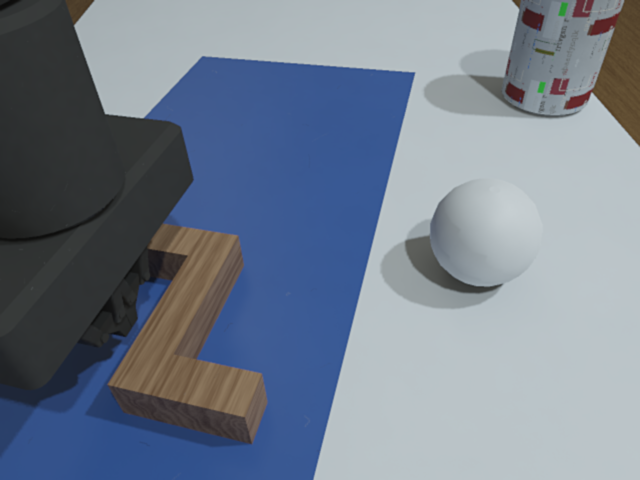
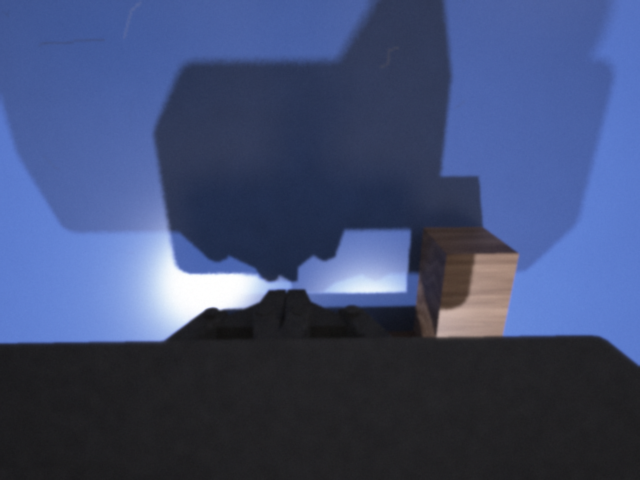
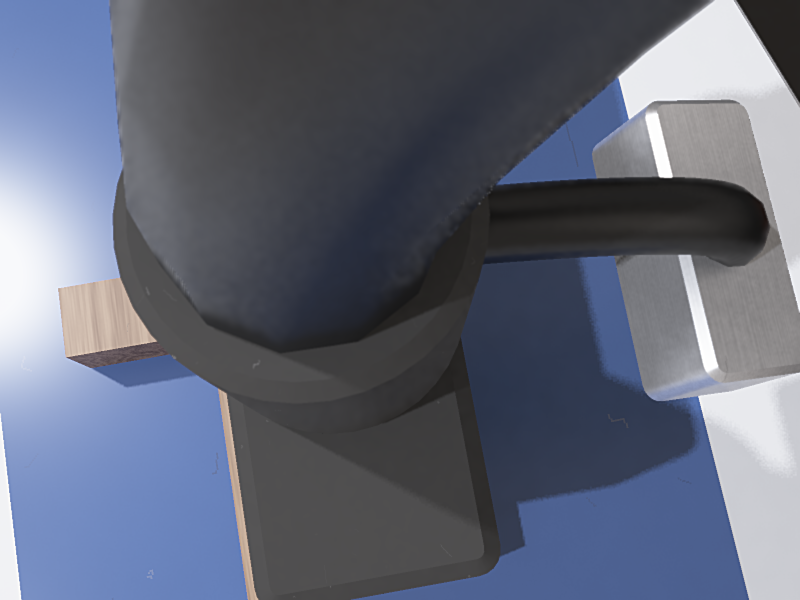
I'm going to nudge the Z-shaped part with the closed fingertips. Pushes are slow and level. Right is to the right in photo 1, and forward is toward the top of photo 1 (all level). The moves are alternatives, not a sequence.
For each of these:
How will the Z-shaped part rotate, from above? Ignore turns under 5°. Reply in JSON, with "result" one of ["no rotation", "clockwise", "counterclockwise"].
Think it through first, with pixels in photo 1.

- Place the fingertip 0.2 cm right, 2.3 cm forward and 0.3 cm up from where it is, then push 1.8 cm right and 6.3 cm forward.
Center of mass: [186, 315]
Path: [130, 287] to [184, 213]
Looking along the push, its line passes 3.5 cm left of the center of mass.
Pushing on the left turns it clockwise.
Answer: {"result": "clockwise"}

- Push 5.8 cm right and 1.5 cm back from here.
Center of mass: [186, 315]
Path: [115, 324] to [220, 346]
Looking along the push, its line passes 1.8 cm right of the center of mass.
Pushing on the right turns it counterclockwise.
Answer: {"result": "counterclockwise"}

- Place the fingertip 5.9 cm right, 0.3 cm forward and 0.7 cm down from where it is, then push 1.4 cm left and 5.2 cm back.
Center of mass: [186, 315]
Path: [229, 326] to [186, 416]
Looking along the push, its line passes 2.5 cm left of the center of mass.
Pushing on the left turns it clockwise.
Answer: {"result": "clockwise"}
